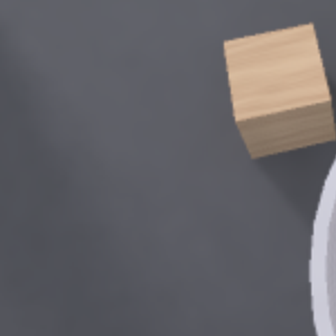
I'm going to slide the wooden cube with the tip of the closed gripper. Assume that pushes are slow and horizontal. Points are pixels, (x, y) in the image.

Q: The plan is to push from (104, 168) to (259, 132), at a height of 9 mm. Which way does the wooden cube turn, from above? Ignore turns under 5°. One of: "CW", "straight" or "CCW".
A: CCW

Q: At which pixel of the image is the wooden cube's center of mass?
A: (281, 92)
